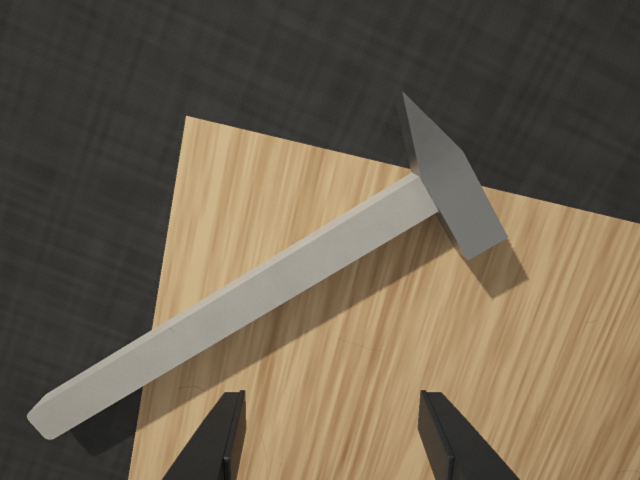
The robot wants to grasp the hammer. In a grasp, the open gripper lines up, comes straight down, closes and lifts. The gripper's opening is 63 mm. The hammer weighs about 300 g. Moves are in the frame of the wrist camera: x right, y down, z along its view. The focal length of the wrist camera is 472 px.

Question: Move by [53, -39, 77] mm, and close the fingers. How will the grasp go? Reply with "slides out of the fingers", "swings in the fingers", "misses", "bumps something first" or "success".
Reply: misses

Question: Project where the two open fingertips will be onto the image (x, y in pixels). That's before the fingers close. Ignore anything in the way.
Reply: [370, 282] and [488, 283]

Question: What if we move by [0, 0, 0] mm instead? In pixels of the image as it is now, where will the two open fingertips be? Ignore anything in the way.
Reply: [246, 409] and [418, 409]

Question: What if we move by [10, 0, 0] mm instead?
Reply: [273, 409] and [445, 409]

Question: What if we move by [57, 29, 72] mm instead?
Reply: [378, 416] and [499, 415]
